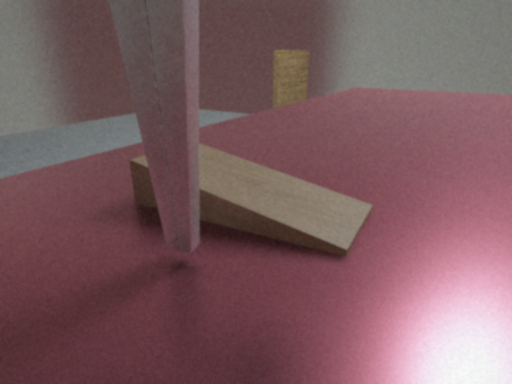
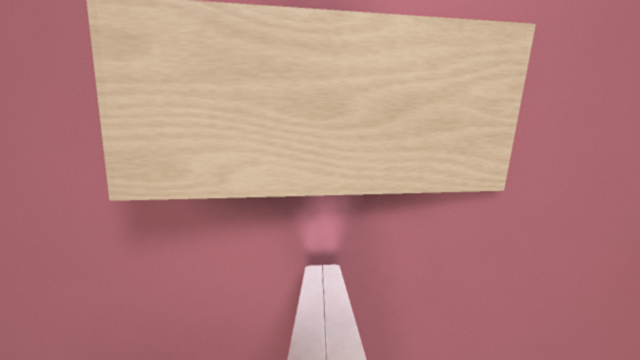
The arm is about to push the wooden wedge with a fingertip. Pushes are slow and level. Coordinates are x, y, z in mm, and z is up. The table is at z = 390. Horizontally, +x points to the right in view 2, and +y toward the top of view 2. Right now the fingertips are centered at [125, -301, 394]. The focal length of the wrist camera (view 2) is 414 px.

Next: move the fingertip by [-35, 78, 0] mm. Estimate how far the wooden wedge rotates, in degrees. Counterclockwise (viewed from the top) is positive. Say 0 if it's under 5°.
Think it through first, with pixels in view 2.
The push goes from [322, 271] to [192, 15].
In view 2, it goes mostly up.
The center of mass is at [277, 103].
The push's line passes left of the center of mass.
Pushing up, left of the center of mass, turns it clockwise.
Answer: -30

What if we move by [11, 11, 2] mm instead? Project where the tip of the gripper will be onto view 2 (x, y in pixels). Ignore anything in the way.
[357, 242]

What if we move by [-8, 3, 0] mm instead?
[298, 263]

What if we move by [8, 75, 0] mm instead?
[351, 27]
